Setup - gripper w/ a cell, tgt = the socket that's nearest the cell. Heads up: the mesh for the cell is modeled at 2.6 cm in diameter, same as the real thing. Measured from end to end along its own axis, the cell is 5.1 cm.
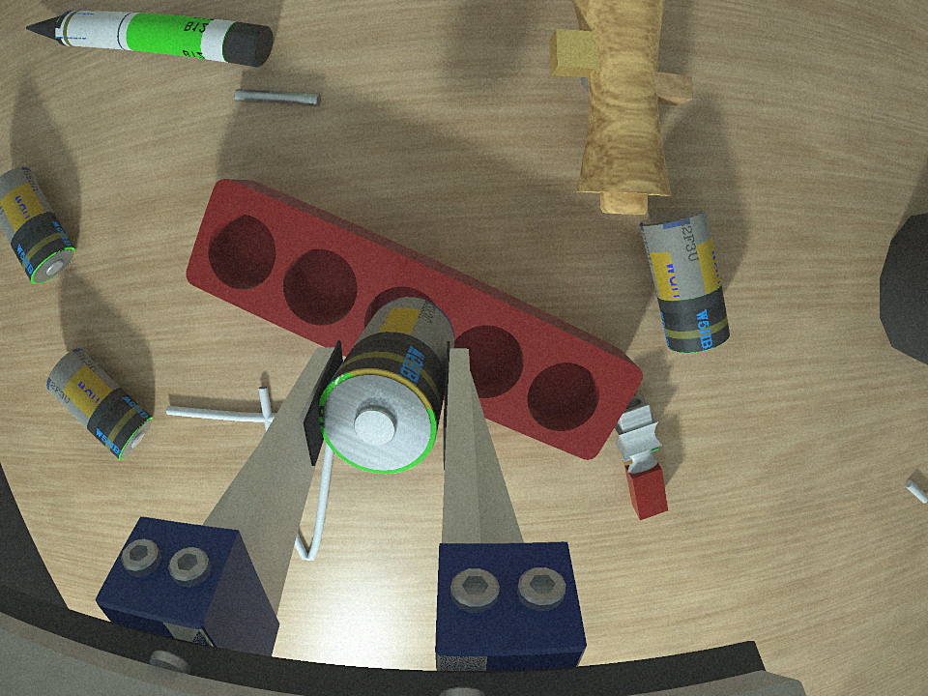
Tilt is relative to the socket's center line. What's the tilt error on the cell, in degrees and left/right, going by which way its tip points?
4° right
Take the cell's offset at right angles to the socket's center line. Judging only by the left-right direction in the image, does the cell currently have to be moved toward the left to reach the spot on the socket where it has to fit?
Yes
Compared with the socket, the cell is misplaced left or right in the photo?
Right
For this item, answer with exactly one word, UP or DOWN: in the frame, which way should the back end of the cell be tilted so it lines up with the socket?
UP
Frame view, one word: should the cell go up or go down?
down
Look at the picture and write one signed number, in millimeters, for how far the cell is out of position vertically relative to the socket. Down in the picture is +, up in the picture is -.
-1.7 mm
